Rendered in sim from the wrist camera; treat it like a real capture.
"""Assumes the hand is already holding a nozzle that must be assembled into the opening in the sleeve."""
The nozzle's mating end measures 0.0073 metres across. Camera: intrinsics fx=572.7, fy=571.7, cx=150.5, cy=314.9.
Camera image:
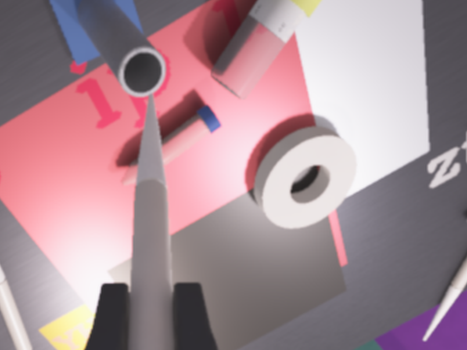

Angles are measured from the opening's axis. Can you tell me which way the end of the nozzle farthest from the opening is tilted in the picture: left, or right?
Left

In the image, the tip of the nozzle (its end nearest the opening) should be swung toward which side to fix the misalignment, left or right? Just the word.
left

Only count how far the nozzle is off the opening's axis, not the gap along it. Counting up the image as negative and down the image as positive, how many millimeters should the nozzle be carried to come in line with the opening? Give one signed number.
-3.7 mm

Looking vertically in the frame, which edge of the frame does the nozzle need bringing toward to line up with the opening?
The top edge

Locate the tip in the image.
(151, 95)

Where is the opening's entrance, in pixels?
(142, 73)

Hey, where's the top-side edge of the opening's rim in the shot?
(142, 51)

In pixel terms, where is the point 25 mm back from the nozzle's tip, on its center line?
(151, 138)

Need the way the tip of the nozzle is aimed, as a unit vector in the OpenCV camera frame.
[0.00, -0.69, 0.72]

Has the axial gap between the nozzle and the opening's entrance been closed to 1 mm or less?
No

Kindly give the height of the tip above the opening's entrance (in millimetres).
6.6 mm

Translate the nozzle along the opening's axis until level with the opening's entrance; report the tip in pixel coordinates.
(144, 86)

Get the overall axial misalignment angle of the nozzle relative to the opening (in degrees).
17 degrees
